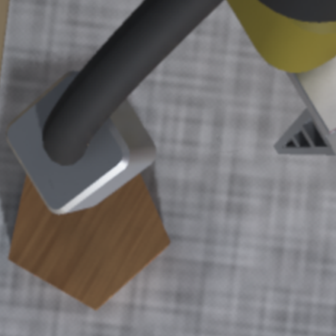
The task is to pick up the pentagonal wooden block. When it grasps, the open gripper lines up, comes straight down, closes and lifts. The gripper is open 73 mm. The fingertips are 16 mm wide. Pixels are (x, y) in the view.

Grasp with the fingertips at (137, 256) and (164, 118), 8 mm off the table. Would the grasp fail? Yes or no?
Yes
